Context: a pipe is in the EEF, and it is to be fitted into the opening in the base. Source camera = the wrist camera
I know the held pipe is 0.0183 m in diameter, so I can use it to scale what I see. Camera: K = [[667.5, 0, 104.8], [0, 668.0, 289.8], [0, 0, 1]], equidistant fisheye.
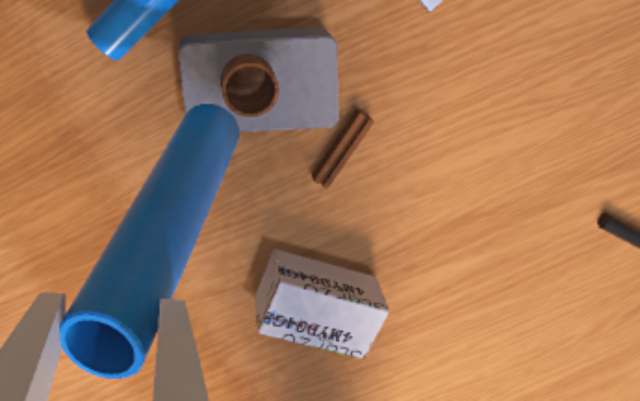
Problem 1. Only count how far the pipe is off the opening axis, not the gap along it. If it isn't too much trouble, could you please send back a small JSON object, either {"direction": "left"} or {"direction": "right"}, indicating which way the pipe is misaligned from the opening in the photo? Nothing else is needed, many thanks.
{"direction": "left"}
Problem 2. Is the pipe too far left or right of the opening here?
left
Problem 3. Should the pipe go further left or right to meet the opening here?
right
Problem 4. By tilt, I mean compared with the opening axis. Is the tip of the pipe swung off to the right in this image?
Yes.
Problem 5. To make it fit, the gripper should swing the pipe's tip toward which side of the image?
Left
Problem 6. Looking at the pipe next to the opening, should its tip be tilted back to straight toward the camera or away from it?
Its tip should be tilted back away from the camera.
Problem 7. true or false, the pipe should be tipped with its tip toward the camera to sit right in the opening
false
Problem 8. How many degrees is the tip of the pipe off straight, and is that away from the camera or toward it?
4°, toward the camera
